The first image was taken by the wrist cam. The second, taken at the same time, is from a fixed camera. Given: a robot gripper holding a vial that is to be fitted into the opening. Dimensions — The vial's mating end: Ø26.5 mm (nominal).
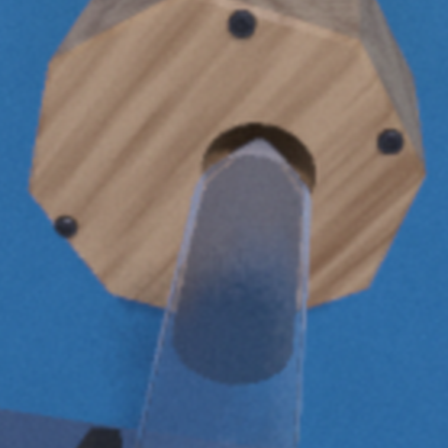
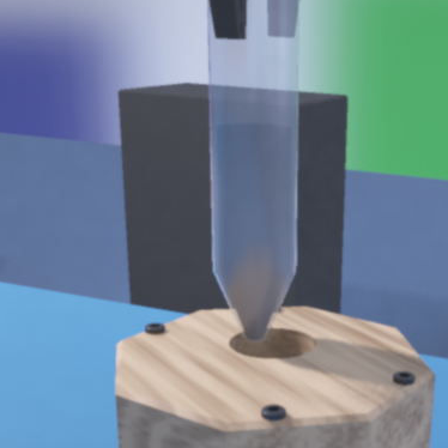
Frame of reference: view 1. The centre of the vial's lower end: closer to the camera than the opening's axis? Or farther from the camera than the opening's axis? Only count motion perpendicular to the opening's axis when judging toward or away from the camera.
closer
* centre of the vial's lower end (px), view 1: [259, 151]
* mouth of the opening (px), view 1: [258, 172]
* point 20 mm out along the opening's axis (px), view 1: [250, 219]
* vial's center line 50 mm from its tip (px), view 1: [241, 279]
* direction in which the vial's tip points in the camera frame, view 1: [0.09, -0.71, 0.70]
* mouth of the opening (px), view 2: [272, 342]
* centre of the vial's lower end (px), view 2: [255, 339]
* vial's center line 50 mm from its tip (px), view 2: [254, 188]
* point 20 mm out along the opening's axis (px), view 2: [273, 284]
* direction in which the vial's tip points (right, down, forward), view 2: [-0.04, 0.94, 0.35]
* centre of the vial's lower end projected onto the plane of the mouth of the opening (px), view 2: [255, 340]
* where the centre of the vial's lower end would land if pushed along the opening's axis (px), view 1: [259, 151]
